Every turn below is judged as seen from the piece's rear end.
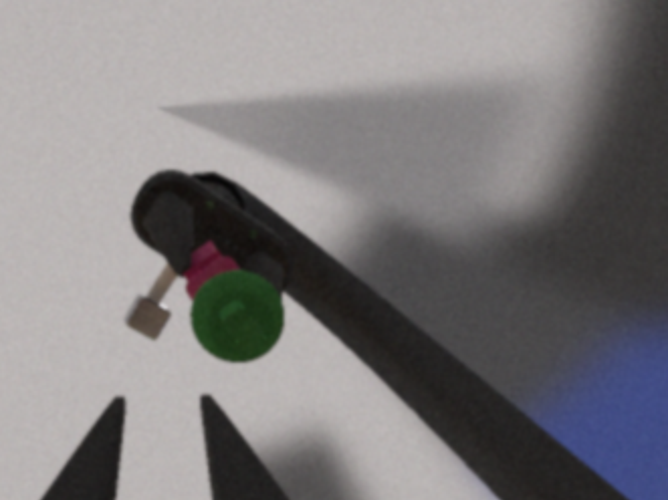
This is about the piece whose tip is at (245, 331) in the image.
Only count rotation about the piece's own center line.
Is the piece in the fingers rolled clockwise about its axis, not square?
No

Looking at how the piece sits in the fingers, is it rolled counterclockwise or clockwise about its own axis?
Counterclockwise

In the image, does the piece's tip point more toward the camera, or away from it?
Toward
